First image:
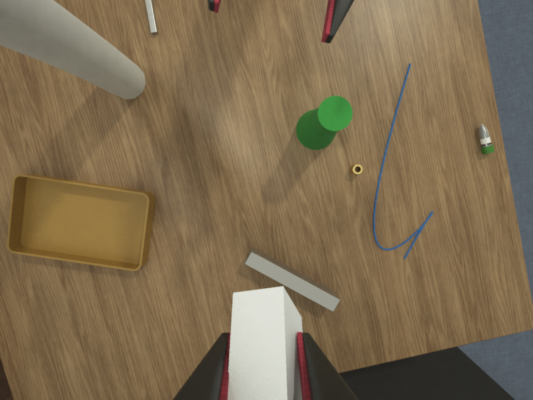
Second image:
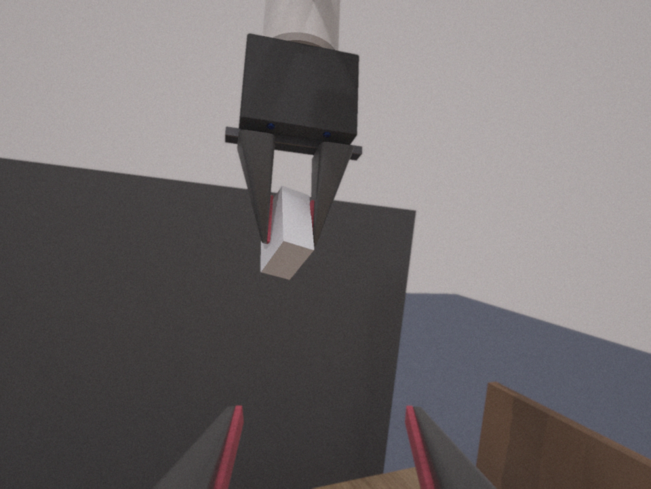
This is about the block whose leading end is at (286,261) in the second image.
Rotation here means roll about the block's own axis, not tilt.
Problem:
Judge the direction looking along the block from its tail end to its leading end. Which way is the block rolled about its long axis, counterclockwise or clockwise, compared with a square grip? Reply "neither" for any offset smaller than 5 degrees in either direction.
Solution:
Counterclockwise

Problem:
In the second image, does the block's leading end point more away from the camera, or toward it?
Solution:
Toward
